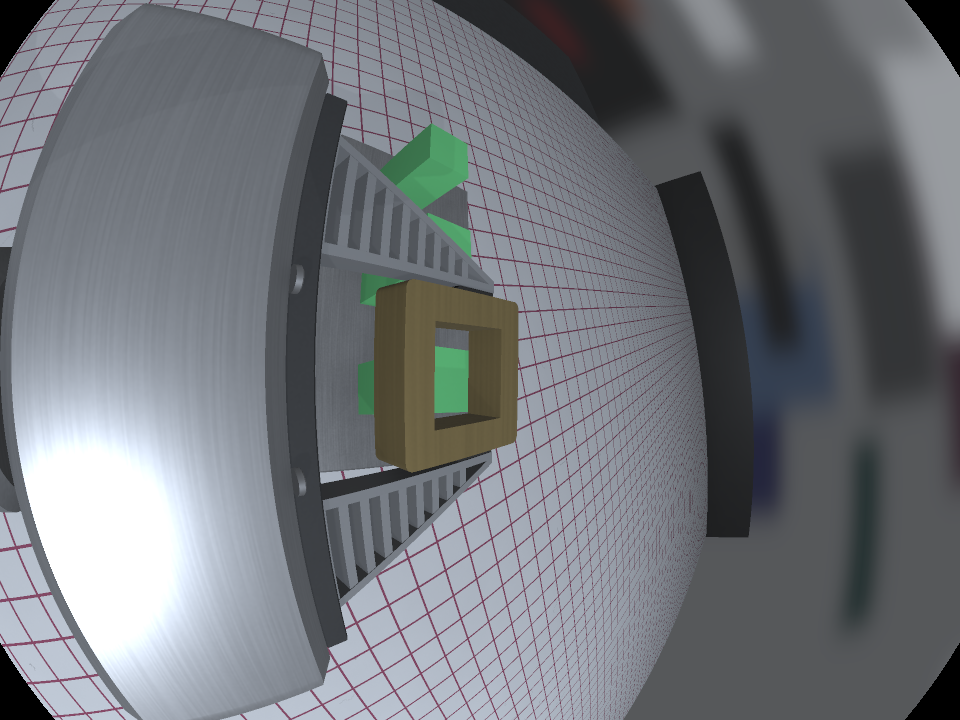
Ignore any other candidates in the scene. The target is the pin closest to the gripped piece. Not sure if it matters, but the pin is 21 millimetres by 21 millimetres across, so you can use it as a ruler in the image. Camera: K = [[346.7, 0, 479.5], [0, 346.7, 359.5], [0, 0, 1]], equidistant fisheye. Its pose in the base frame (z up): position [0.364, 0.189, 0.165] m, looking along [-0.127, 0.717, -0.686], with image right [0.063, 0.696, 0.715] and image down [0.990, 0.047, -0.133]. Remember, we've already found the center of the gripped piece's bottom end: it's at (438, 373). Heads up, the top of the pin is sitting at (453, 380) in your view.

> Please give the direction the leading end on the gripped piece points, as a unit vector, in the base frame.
[-0.14, -0.07, -0.99]
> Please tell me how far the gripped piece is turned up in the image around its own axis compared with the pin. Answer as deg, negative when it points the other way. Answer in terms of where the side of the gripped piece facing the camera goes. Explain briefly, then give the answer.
Across its leading end, its midline runs from (438, 447) to (439, 297)
Matched to the pin, that would run from (433, 448) to (443, 298)
So it's rolled about 4° down in the image
Final answer: -4
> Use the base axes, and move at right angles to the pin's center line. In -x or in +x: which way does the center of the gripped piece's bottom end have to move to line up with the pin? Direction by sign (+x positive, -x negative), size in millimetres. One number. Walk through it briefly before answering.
Move down in the image ≈ 2.8 mm, along [0.99, 0.13, 0.00]
Move away from the camera ≈ 10.9 mm, along [-0.13, 0.99, 0.00]
x: 2.8 × 0.99 + 10.9 × -0.13 = 1.4 mm
Final answer: 1.4
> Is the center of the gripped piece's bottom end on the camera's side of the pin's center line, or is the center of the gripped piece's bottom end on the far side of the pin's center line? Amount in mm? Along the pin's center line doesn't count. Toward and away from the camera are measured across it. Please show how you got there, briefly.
Leading end at (438, 373), pin at (453, 380)
Gap along the axis ≈ 6.0 mm
Pushed straight on, it lands at (425, 375)
Its miss has a component of 26.5 px towards the camera
Scale that way ≈ 2.44 px/mm
Offset = 26.5 / 2.44 = 10.9 mm
Final answer: Camera's side, 10.9 mm
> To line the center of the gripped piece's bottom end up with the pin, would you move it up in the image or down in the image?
Down
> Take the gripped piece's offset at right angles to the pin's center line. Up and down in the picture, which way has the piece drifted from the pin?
Up
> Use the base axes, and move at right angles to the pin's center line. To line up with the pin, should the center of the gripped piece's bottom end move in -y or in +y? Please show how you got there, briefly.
Move down in the image ≈ 2.8 mm, along [0.99, 0.13, 0.00]
Move away from the camera ≈ 10.9 mm, along [-0.13, 0.99, 0.00]
y: 2.8 × 0.13 + 10.9 × 0.99 = 11.2 mm
Final answer: +y
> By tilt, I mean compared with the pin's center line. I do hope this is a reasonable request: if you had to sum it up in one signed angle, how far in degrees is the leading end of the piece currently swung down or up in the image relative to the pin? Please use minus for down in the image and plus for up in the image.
+8°
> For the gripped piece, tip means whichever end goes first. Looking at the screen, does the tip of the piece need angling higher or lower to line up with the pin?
Lower
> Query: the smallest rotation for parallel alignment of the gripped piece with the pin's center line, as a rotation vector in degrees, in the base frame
[4, -8, 0]
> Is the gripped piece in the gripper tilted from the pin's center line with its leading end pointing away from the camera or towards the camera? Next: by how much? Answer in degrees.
Towards, 3 deg
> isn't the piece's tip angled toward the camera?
yes
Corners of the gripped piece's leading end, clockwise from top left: (375, 286), (486, 306), (485, 436), (375, 461)
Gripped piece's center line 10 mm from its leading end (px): (463, 374)
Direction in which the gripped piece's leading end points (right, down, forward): [-0.77, -0.01, 0.64]
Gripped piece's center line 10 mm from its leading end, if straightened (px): (461, 369)
